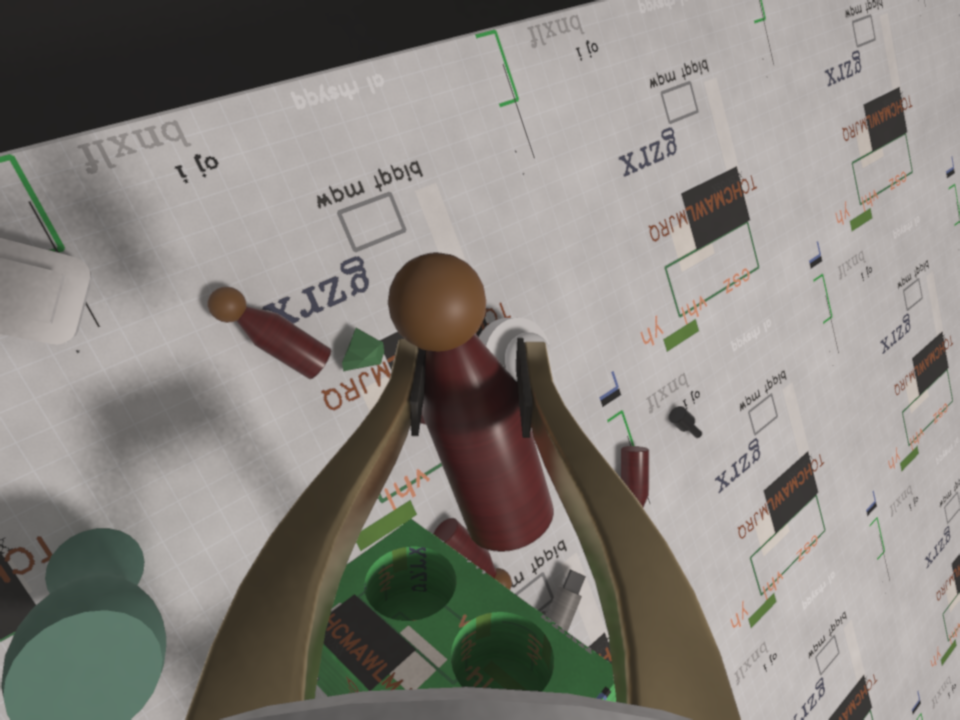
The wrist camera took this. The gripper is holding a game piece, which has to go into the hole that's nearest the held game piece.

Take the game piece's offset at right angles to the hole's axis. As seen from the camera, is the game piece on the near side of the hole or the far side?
far
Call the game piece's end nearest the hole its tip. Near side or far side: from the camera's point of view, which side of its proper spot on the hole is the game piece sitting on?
Far side
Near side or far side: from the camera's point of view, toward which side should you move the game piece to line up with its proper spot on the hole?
Near side
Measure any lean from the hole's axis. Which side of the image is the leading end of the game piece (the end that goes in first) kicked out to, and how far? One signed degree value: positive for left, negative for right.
-17°
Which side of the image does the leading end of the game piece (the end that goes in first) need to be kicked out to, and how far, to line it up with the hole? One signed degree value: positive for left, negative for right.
17°
